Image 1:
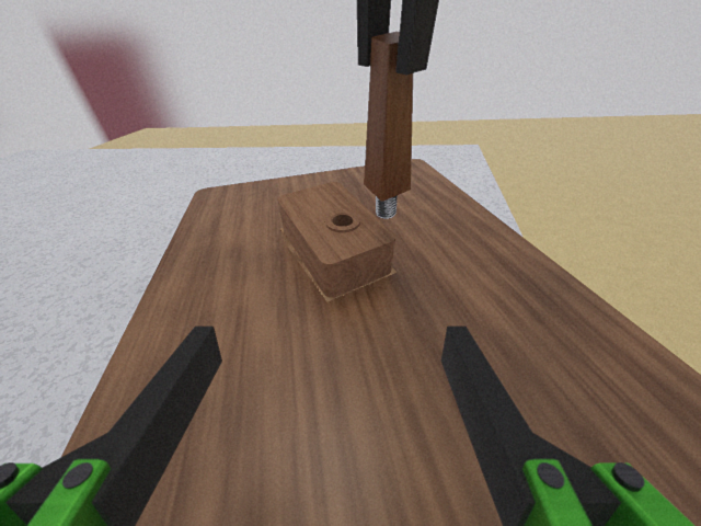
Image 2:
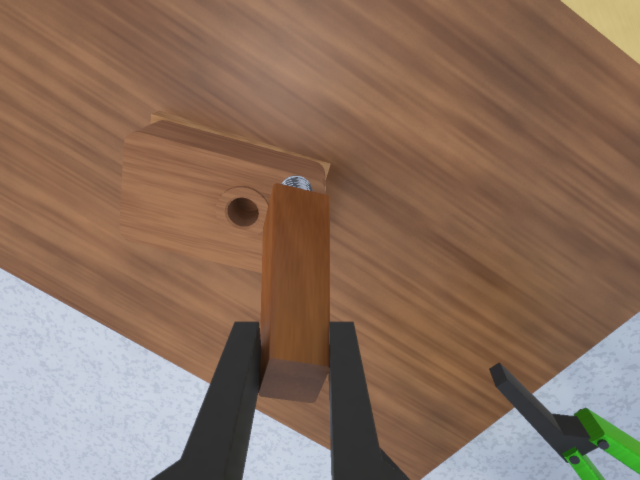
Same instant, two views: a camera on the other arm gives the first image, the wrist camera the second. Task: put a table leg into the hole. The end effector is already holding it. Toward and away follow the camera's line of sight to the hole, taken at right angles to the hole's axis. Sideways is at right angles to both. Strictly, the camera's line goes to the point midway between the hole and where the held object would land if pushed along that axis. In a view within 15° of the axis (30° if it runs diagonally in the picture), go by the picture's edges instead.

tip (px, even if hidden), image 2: (296,189)
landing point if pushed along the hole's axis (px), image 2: (297,181)
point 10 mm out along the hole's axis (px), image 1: (342,208)
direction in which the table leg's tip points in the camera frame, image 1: [0.06, 0.64, 0.77]
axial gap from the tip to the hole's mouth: 12 mm

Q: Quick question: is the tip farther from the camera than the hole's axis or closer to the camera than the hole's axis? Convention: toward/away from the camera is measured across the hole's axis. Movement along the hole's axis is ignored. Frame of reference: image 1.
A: closer

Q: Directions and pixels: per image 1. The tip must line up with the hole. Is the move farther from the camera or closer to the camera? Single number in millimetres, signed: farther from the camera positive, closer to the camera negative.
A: 7

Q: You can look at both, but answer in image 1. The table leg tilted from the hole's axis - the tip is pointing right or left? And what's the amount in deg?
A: 2.8 degrees right

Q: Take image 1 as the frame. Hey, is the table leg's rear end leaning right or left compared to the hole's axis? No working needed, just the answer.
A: left

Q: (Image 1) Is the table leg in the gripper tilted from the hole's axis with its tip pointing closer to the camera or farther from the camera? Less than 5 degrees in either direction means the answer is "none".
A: farther

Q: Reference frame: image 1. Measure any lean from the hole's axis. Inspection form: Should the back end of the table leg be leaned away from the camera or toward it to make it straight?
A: The back end should be leaned 7.0° away from the camera.
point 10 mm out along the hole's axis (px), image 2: (239,220)
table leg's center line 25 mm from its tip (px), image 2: (295,215)

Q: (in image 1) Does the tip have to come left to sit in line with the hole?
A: yes

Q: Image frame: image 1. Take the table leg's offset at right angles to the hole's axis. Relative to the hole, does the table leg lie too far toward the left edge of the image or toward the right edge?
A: It lies too far toward the right edge.
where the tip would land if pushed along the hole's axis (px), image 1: (384,225)
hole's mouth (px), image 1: (342,219)
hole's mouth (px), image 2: (242,213)
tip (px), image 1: (385,212)

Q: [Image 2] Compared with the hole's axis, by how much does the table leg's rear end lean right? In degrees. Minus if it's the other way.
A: 5.0

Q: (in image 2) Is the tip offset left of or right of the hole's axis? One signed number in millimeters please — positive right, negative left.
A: 22
